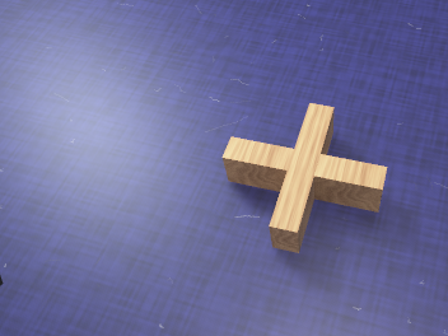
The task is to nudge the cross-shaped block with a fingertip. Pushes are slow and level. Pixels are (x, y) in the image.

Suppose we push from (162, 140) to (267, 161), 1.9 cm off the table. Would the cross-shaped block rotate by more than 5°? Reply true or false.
false
